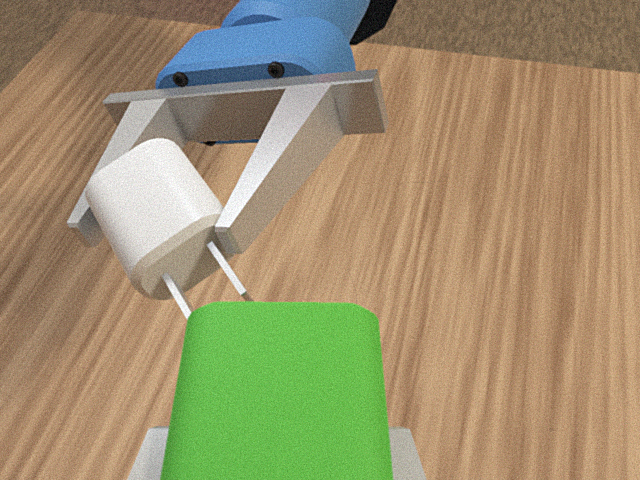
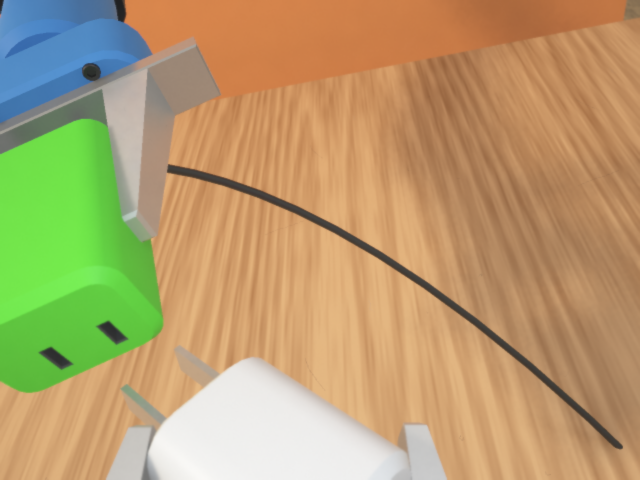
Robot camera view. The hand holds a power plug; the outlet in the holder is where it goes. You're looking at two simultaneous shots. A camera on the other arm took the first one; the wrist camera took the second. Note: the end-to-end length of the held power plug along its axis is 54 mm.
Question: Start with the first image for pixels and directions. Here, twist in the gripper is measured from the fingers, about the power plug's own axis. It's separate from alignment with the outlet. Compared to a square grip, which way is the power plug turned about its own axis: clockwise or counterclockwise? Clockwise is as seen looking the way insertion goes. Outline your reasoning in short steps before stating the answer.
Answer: Across its tip, its midline runs from (199, 335) to (251, 297)
Square in the fingers, that would run from (201, 336) to (249, 296)
So it's rolled about 9° counterclockwise
Answer: Counterclockwise
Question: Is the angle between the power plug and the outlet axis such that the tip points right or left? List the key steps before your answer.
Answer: Tip at (225, 316)
50 mm back along its center line: (141, 184)
If it were straight, that would be at (243, 167)
The difference has a component of 98.8 px left
At about 3.67 px/mm, that's 98.8 / 3.67 = 26.9 mm
Its back end leans asin(26.9 / 50) = 33° that way, so its tip points right
Answer: Right
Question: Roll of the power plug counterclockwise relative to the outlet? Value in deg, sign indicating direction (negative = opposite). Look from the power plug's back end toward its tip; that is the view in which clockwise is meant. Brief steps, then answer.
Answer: Across its tip, its midline runs from (199, 335) to (251, 297)
Matched to the outlet, that would run from (196, 331) to (253, 302)
So it's rolled about 17° clockwise
Answer: -17
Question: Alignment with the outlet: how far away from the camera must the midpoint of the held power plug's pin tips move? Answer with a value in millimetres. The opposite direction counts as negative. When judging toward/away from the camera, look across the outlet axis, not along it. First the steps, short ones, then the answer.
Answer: The first image: tip at (225, 316), outlet at (273, 342)
The second image: tip at (153, 375), outlet at (84, 345)
Let g be the gap along the axis, d the offset away from the first image's camera, and s the offset to the right in the first image
s ≈ -10.7 mm
In the first image it looks 5.4 mm out along the axis: 0.86 g - 0.51 d - 0.03 s = 5.4
In the second image it looks 7.3 mm out along the axis: 0.78 g + 0.49 d + 0.39 s = 7.3
Solving: g = 10.2 mm, d = 7.2 mm
Answer: -7.2
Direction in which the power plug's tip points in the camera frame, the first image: [0.55, 0.65, -0.53]
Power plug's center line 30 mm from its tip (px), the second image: (255, 457)
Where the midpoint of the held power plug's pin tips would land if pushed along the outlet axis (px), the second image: (148, 336)
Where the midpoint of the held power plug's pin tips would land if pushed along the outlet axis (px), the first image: (220, 356)
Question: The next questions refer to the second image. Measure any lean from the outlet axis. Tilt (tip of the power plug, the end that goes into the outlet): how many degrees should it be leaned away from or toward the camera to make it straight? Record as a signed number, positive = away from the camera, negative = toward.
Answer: -17°
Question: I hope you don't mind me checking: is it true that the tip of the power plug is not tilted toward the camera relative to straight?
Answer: Yes
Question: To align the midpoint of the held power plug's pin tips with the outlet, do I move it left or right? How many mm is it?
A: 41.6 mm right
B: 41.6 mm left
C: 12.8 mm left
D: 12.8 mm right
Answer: C
